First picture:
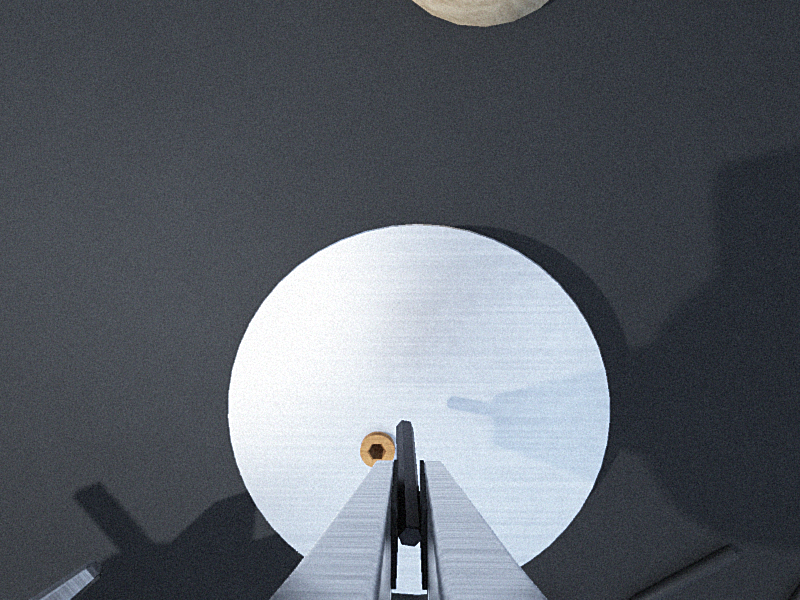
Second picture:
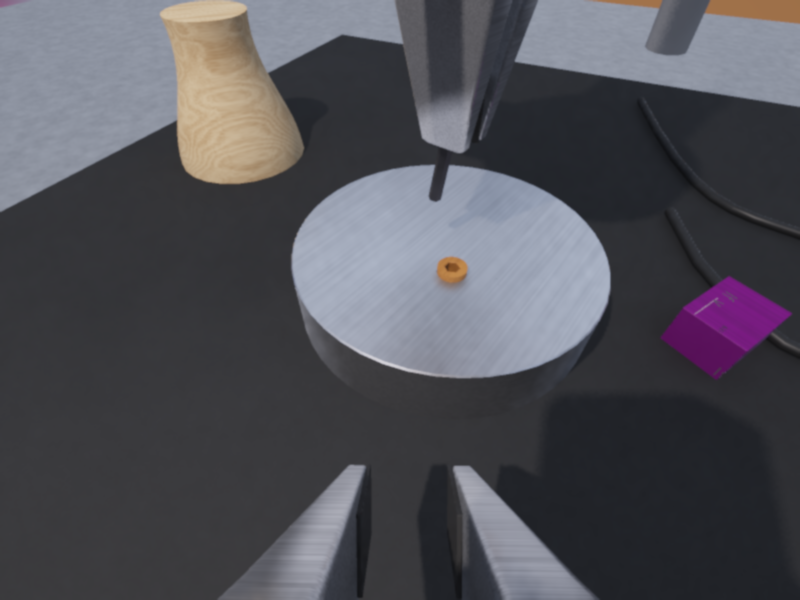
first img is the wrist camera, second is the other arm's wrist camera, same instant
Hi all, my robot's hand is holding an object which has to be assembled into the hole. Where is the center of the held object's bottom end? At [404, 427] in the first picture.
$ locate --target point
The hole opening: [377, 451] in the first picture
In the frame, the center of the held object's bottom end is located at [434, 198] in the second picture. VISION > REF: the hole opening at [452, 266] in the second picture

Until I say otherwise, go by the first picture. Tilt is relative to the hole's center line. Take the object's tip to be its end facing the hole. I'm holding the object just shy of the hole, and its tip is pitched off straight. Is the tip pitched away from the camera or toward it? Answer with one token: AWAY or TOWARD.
TOWARD
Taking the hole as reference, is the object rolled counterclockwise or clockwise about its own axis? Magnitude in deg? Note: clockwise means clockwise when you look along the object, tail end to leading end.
clockwise, 12 degrees
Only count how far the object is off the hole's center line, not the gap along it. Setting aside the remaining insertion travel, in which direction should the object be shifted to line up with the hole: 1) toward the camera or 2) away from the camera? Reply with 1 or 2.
2
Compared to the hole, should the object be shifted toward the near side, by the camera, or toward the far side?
Toward the far side, 15.9 mm.
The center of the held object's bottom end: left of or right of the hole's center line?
right
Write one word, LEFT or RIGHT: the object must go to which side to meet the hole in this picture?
LEFT
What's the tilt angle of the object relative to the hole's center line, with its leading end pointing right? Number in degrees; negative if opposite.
-3
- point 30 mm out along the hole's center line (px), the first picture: [367, 513]
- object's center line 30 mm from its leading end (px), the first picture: [409, 512]
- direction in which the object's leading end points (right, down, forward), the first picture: [-0.02, -0.21, 0.98]
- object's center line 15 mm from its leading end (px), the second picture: [443, 159]
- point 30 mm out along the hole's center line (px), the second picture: [462, 192]
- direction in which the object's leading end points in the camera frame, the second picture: [-0.12, 0.64, 0.76]
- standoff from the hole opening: 17.1 mm
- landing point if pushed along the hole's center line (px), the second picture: [431, 237]
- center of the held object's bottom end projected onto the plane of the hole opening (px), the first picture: [405, 403]
